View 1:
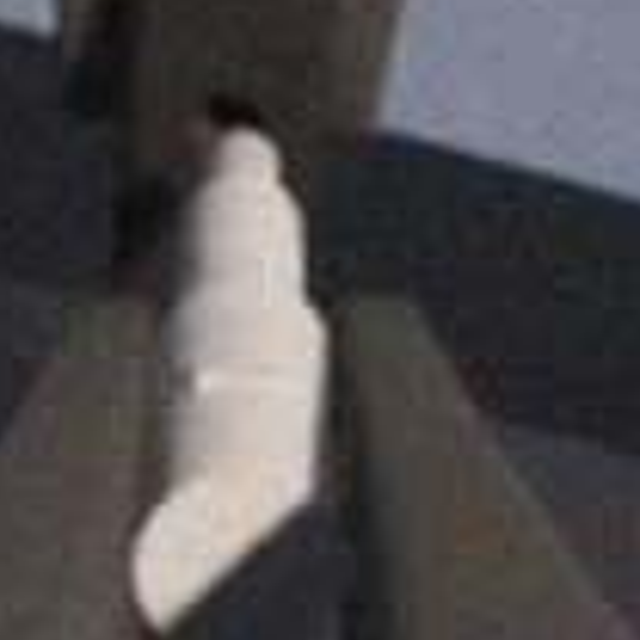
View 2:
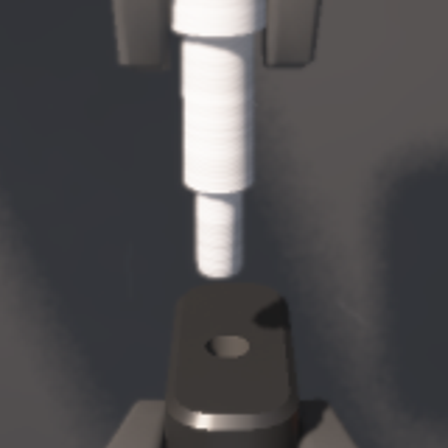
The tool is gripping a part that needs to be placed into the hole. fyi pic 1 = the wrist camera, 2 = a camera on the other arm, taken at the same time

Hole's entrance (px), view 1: (228, 126)
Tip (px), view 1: (240, 165)
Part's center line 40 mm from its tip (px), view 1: (241, 492)
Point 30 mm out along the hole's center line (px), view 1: (223, 345)
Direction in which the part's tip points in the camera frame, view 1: [-0.04, -0.21, 0.98]
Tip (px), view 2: (220, 267)
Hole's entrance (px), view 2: (227, 346)
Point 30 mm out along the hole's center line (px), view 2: (226, 90)
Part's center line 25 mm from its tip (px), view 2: (218, 41)
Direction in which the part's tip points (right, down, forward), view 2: [0.00, 0.93, 0.37]
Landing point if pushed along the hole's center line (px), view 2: (220, 356)
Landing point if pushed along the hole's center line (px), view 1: (240, 98)
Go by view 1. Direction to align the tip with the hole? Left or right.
Left
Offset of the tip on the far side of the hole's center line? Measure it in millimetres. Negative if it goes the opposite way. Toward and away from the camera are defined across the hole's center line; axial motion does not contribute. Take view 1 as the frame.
-2.1
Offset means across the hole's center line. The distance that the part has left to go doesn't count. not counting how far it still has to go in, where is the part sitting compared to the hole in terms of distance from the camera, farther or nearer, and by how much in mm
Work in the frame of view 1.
nearer, 2.1 mm
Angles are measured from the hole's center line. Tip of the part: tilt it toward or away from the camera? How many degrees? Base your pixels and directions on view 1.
Toward, 3°
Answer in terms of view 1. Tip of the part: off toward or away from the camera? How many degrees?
Away, 3°
